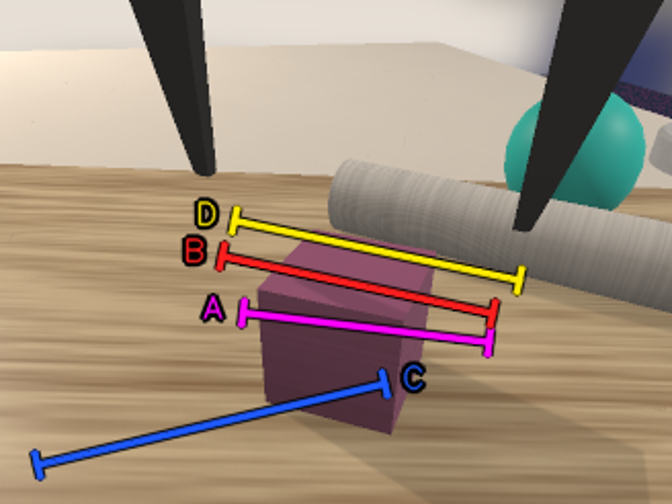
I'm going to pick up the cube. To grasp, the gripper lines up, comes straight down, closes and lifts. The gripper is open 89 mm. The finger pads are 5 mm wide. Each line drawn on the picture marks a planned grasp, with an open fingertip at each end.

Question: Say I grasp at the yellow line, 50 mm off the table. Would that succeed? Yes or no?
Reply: No
